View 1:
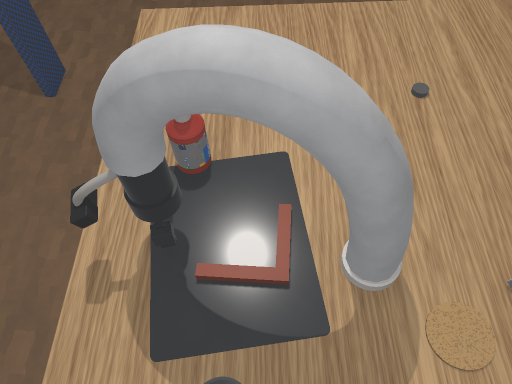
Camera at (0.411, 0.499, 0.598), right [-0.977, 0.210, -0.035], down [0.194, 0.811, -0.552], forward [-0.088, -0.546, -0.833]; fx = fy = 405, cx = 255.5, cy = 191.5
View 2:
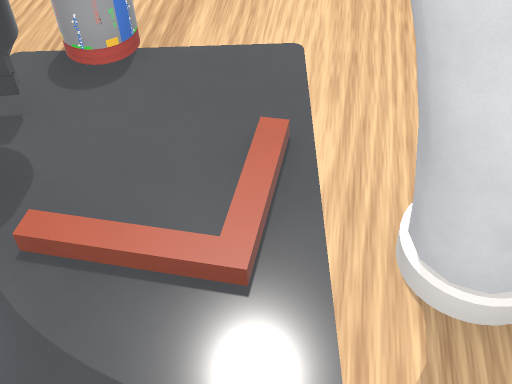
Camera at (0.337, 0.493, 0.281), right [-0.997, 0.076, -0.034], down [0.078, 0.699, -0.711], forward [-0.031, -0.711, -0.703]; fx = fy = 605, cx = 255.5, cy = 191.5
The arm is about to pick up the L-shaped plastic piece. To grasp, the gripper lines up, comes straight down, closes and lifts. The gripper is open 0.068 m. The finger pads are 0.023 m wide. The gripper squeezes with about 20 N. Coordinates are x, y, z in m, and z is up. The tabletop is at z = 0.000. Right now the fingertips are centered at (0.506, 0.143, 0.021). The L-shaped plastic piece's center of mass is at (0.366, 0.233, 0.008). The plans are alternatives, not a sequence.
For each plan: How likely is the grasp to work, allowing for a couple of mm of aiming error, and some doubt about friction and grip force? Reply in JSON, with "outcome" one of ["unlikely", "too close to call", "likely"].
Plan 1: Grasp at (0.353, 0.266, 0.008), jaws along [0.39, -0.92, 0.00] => {"outcome": "likely"}
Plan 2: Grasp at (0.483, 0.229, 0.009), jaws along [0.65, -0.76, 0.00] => {"outcome": "unlikely"}
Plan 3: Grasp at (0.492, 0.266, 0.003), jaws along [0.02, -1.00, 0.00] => {"outcome": "unlikely"}
